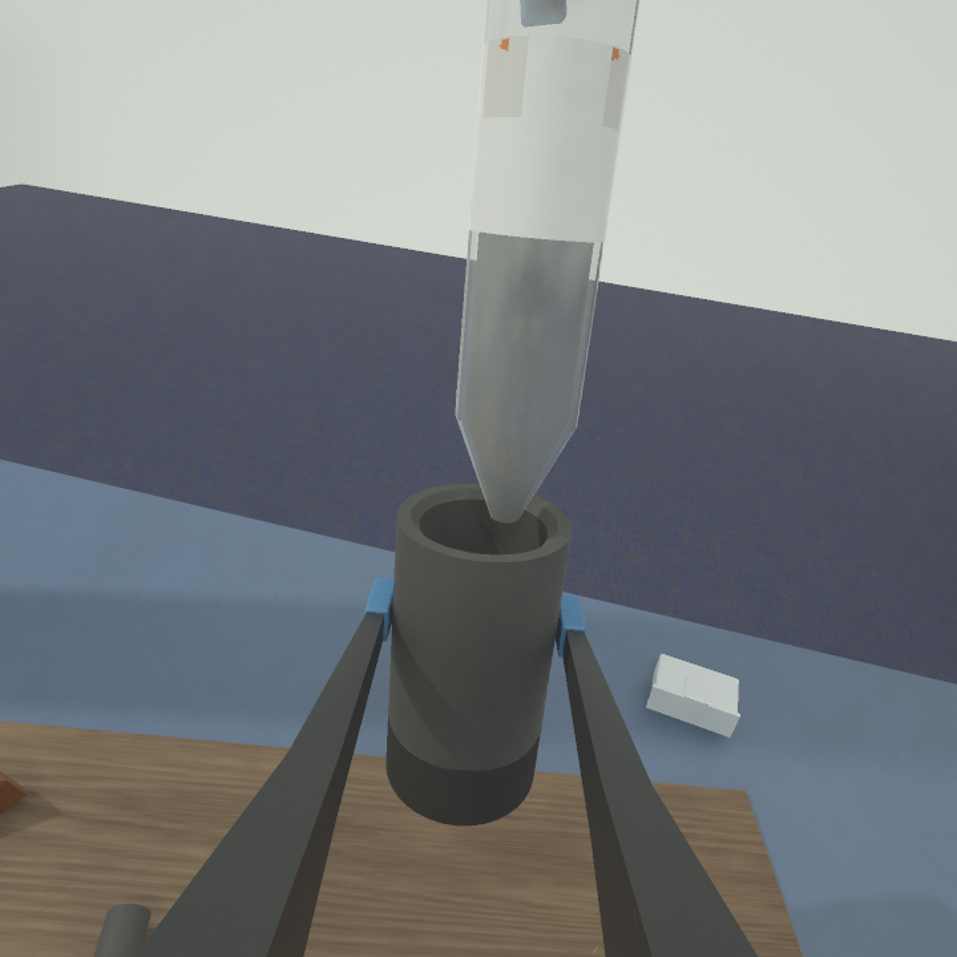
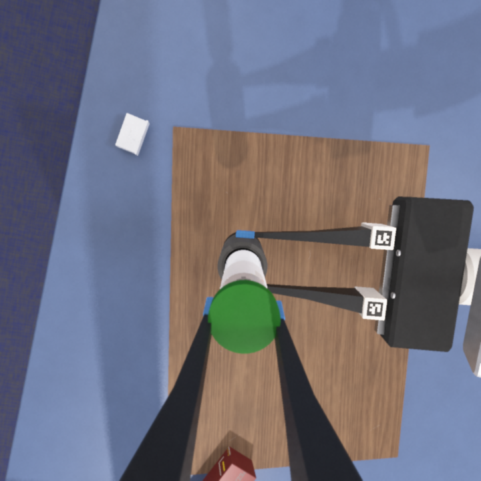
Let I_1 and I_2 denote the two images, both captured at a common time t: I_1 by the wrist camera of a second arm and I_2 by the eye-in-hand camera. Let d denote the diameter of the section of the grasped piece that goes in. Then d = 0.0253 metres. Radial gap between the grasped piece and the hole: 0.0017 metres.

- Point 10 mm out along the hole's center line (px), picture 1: [488, 476]
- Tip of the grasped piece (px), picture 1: [504, 516]
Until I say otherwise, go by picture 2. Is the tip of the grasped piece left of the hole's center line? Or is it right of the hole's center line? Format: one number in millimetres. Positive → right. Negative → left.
+0.5
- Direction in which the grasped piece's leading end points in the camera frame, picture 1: [-0.08, 0.92, 0.38]
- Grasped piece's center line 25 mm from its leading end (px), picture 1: [517, 407]
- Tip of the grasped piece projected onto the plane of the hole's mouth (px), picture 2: [243, 260]
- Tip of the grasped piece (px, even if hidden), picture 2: [243, 261]
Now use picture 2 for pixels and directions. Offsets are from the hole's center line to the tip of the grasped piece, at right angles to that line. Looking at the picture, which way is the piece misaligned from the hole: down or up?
Up
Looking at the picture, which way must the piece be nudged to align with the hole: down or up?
Down
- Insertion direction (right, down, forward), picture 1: [-0.08, 0.92, 0.38]
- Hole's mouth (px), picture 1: [484, 518]
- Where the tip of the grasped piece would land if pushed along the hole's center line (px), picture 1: [504, 520]
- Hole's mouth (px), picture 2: [242, 266]
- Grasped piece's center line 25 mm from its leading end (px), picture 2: [243, 268]
